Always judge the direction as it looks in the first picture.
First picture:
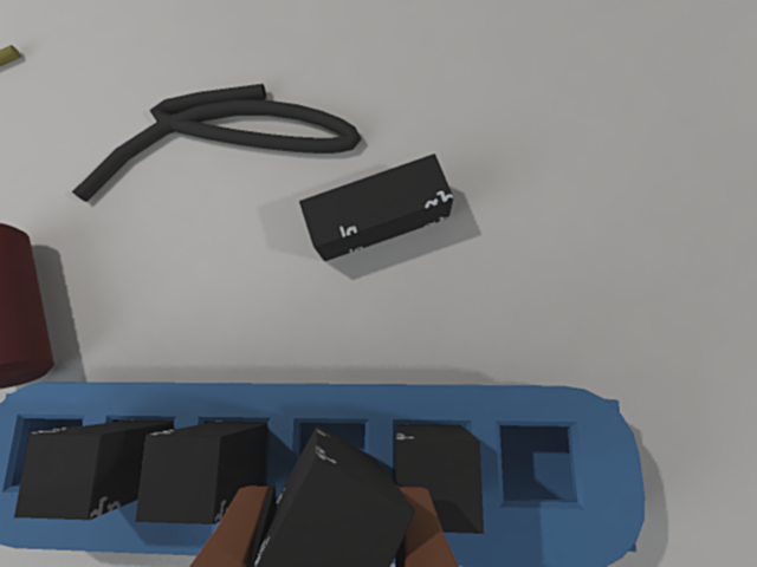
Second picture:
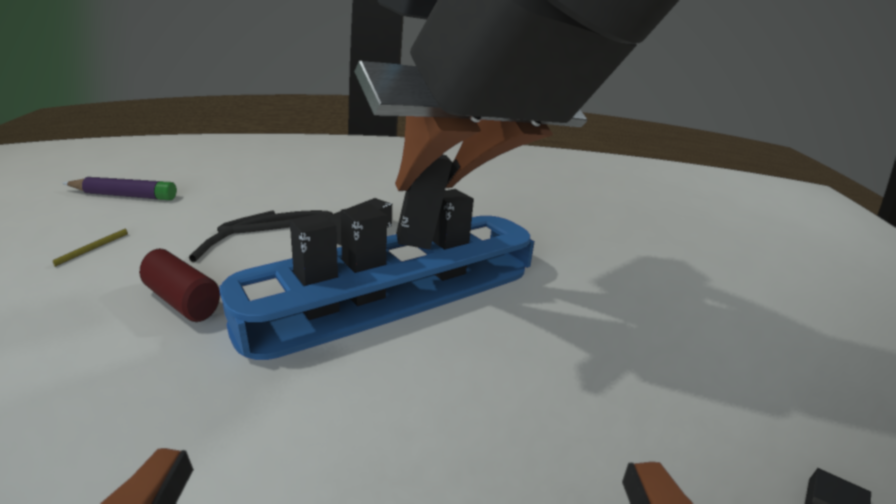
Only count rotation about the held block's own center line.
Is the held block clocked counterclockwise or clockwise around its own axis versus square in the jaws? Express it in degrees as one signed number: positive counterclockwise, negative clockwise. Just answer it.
-28
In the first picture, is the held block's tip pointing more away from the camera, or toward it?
away
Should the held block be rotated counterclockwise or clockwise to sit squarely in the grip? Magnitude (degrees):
counterclockwise, 28 degrees
